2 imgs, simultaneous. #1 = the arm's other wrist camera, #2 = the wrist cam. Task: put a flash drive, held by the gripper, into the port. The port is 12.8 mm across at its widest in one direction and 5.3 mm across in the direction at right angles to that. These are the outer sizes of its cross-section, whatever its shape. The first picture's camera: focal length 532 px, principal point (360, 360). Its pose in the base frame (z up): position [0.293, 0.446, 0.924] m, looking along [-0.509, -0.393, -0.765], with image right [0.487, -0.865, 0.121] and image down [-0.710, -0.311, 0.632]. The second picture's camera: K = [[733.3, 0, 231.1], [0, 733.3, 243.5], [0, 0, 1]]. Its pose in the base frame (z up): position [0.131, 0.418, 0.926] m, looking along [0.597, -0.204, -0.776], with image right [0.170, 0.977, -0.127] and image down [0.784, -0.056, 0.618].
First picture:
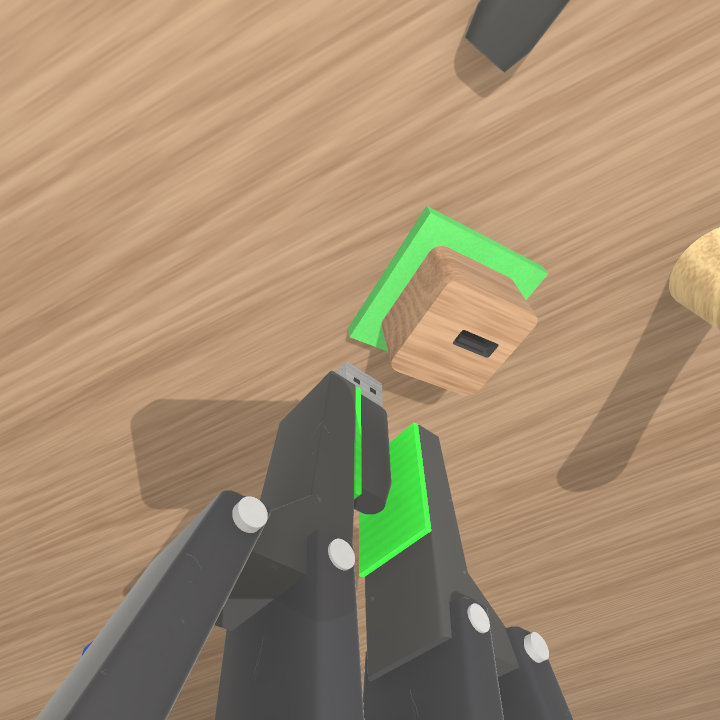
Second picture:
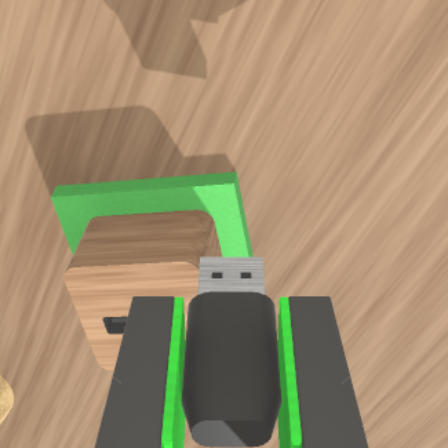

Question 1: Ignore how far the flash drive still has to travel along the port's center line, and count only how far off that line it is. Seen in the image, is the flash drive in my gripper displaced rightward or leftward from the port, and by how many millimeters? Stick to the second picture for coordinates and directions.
Rightward, 16.4 mm
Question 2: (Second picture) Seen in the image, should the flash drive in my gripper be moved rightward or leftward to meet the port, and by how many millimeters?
Leftward, 16.4 mm
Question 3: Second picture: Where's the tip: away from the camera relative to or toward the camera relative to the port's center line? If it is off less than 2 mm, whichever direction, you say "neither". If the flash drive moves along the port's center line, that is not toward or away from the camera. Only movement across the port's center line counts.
toward
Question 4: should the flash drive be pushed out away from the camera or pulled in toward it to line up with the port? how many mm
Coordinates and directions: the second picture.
pushed out away from the camera, 28.4 mm
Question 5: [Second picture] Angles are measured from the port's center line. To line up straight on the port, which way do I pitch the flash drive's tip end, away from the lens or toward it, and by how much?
Toward the lens, 4°
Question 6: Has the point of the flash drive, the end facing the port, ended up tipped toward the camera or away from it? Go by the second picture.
Away from it
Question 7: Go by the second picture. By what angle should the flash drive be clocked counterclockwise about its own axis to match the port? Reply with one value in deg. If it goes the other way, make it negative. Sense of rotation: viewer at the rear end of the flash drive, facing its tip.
10
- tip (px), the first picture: (359, 377)
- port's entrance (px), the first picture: (475, 344)
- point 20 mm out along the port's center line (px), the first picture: (499, 394)
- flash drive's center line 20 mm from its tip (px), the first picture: (359, 430)
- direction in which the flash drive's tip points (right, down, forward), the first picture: [0.00, -0.60, 0.80]
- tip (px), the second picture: (231, 265)
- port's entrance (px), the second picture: (132, 325)
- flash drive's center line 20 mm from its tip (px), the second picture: (231, 339)
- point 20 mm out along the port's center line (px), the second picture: (108, 396)
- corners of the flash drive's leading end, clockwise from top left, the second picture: (199, 256), (263, 256), (262, 274), (200, 274)
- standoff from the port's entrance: 5.1 mm
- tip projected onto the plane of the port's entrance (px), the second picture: (234, 249)
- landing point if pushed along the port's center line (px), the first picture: (357, 365)
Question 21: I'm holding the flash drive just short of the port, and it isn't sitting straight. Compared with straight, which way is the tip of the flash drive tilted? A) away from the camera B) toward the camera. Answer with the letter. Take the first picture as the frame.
A
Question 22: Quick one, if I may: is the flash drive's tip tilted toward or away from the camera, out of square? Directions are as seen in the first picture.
Away
